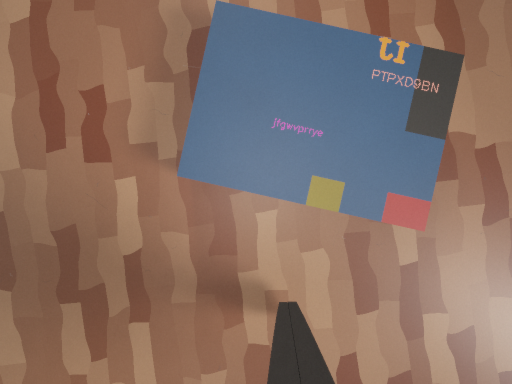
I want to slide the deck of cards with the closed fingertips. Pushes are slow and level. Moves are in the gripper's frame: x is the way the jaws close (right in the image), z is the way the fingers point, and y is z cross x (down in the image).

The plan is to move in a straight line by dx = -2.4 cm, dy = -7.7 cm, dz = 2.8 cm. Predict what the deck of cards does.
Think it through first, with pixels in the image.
The push goes from (287, 311) to (230, 125).
In the image, it goes mostly up.
The center of mass is at (314, 122).
The push's line passes left of the center of mass.
Pushing up, left of the center of mass, turns it clockwise.
Answer: It slides, and turns clockwise by about 30° (seen from above).
